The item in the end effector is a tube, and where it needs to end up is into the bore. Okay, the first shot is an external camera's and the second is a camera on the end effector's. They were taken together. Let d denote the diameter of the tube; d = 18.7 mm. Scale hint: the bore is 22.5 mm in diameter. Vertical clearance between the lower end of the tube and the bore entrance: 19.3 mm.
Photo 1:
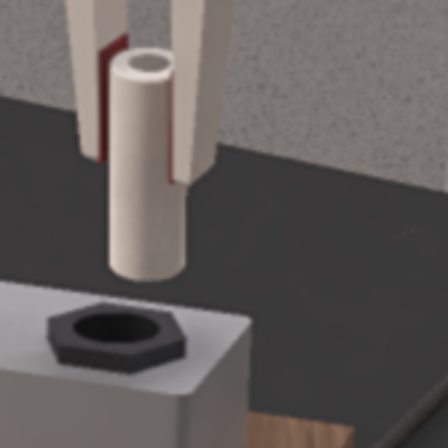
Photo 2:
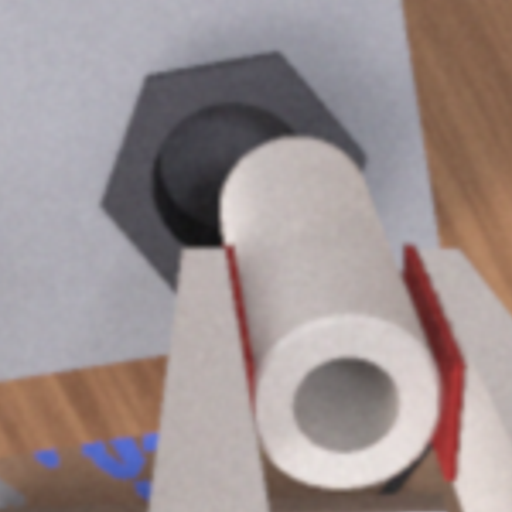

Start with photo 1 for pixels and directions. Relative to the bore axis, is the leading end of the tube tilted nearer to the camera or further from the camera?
Further
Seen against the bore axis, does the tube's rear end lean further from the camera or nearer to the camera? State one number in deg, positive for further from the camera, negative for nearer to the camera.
-10
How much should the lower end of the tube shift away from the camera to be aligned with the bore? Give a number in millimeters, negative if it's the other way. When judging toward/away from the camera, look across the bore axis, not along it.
4
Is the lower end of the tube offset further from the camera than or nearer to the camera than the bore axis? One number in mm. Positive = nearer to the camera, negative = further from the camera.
4
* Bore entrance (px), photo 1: [116, 327]
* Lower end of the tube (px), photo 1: [147, 262]
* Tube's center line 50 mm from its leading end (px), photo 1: [149, 83]
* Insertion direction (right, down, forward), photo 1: [-0.07, 0.93, 0.35]
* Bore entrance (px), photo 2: [232, 183]
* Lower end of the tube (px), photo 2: [294, 207]
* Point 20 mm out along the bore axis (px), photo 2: [230, 210]
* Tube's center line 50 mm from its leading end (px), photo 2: [339, 380]
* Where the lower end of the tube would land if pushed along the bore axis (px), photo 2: [291, 180]
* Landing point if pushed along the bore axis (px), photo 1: [145, 333]
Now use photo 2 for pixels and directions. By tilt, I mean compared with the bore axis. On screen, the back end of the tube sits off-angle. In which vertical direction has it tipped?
Down
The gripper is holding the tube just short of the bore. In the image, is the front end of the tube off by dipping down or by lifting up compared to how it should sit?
up
